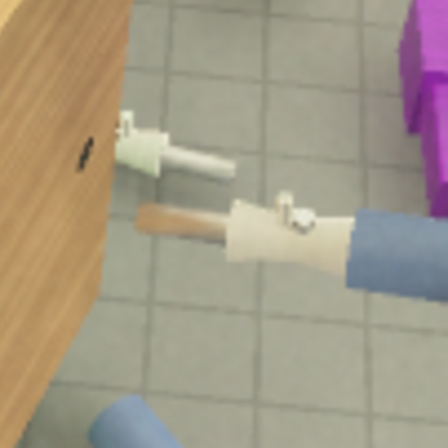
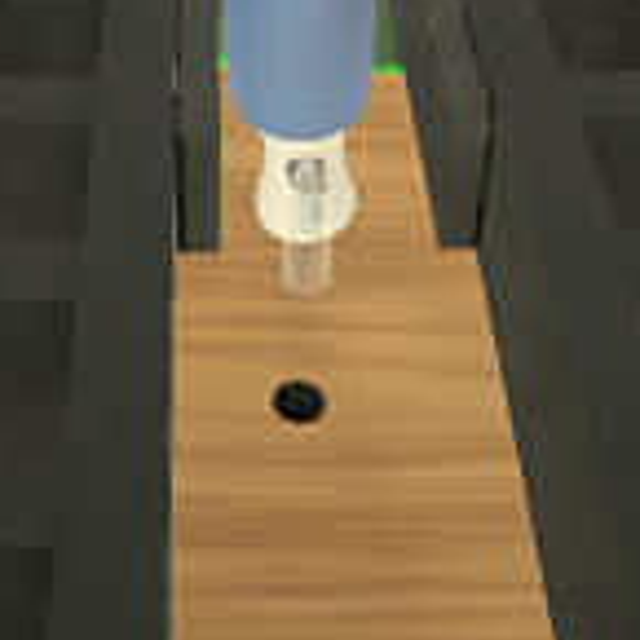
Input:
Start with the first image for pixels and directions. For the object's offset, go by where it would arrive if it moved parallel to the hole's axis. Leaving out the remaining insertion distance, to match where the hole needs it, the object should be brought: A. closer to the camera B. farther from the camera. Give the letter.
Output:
A
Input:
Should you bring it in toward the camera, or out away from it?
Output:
In toward the camera
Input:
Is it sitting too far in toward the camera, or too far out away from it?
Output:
Too far out away from it
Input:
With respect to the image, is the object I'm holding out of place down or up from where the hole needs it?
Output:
down
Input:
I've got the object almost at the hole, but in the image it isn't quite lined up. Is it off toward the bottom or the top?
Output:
bottom
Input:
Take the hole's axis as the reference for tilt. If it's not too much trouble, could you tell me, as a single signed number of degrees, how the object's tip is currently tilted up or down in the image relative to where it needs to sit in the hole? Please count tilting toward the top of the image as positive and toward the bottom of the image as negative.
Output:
-11.7°
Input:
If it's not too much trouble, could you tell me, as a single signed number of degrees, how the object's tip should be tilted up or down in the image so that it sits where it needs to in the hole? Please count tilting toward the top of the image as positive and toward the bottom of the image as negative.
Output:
+11.7°
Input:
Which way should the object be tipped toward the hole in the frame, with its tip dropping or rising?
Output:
rising
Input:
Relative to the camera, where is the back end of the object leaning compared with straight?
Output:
Toward the camera
